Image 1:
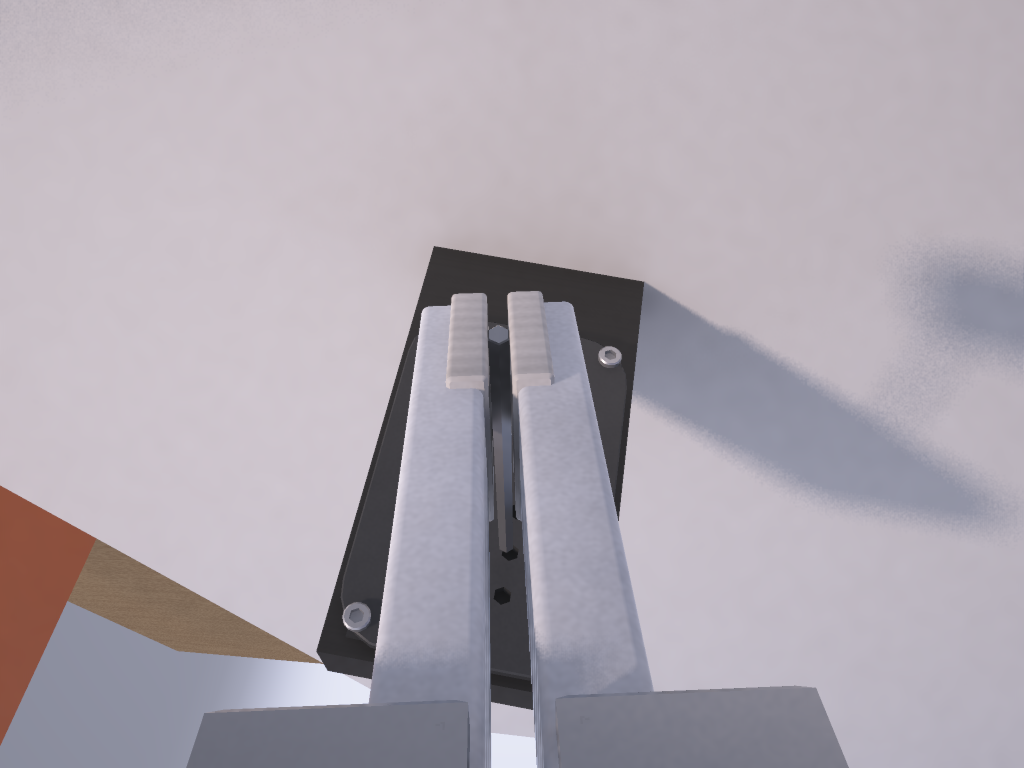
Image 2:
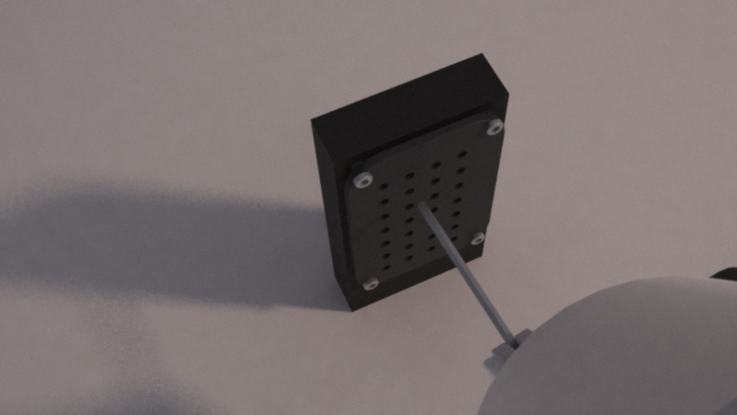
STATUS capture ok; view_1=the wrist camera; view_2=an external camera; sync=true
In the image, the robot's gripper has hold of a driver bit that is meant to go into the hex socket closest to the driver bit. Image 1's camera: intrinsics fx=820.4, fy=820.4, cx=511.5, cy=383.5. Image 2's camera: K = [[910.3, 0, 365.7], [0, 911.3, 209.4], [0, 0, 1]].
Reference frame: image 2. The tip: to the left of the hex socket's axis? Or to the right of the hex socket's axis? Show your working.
Tip at (420, 203), hex socket at (409, 191)
Gap along the axis ≈ 6.1 mm
Pushed straight in, it lands at (412, 189)
Its miss has a component of 3.8 px to the right
Scale that way ≈ 2.96 px/mm
Offset = 3.8 / 2.96 = 1.3 mm
Answer: Right
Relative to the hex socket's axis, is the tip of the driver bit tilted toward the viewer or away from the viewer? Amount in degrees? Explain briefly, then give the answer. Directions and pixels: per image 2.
If it were straight, the driver bit would be seen about 64° from end-on
It's seen about 65° from end-on
Its back end leans 65 - 64 = 1° away from the viewer, so its tip points toward the viewer
Answer: Toward, 1°
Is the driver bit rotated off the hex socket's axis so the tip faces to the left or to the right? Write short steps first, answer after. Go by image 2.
Tip at (420, 203)
50 mm back along its center line: (500, 325)
If it were straight, that would be at (491, 330)
The difference has a component of 10.4 px to the right
At about 3.23 px/mm, that's 10.4 / 3.23 = 3.2 mm
Its back end leans asin(3.2 / 50) = 4° that way, so its tip points to the left
Answer: Left
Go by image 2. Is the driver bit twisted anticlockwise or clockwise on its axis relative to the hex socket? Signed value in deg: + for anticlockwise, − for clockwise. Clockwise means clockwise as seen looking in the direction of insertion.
12
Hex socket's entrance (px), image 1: (510, 552)
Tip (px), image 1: (506, 545)
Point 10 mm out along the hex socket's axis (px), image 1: (512, 536)
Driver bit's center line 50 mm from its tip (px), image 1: (502, 436)
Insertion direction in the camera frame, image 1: [-0.06, 0.52, 0.85]
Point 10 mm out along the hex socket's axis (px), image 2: (422, 215)
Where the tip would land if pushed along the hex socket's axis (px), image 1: (504, 555)
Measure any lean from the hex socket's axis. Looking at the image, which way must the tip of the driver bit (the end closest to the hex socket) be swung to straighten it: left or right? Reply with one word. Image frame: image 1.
left
